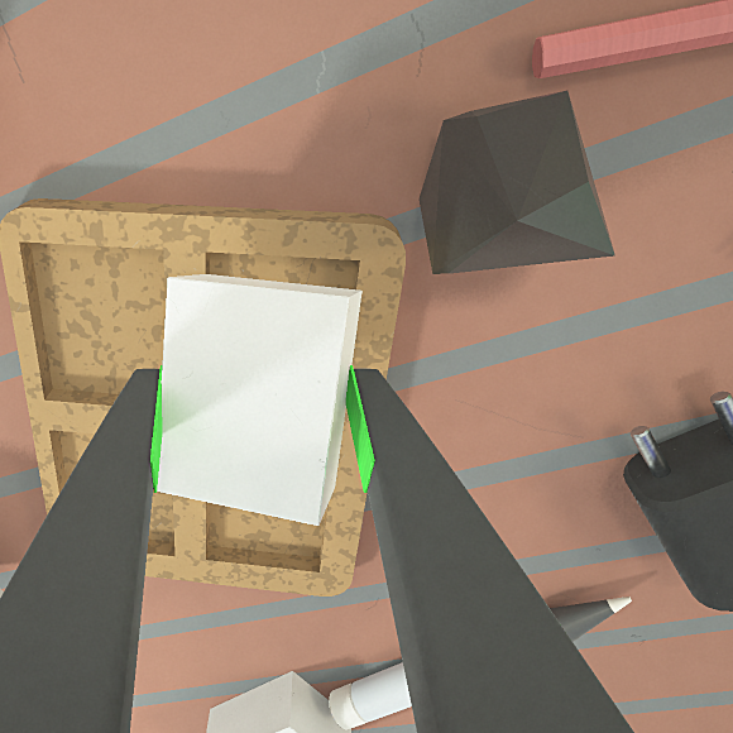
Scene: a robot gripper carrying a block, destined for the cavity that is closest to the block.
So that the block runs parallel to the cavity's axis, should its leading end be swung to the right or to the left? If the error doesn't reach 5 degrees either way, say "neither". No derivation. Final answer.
Left
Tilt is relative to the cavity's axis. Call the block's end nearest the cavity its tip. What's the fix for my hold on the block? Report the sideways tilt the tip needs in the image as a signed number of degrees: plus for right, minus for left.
-12°
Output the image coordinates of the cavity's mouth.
(276, 343)
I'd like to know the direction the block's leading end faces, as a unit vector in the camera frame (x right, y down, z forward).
[0.31, -0.21, 0.93]
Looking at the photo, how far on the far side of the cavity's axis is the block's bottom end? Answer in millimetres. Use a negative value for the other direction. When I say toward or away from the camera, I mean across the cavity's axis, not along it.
+0.1
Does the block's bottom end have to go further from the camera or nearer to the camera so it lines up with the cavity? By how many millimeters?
Nearer, 0.1 mm
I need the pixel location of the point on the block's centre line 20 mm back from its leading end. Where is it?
(248, 398)
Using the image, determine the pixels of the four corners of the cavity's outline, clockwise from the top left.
(205, 252), (360, 260), (338, 425), (205, 413)
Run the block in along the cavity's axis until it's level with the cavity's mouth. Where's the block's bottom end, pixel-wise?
(276, 344)
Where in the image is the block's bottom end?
(271, 380)
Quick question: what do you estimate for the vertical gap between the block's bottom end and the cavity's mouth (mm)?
20.0 mm
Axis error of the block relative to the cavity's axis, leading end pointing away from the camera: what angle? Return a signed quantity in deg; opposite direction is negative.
+17
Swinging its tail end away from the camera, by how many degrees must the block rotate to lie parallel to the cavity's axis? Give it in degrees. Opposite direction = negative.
+17
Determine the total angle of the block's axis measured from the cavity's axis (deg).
21 degrees
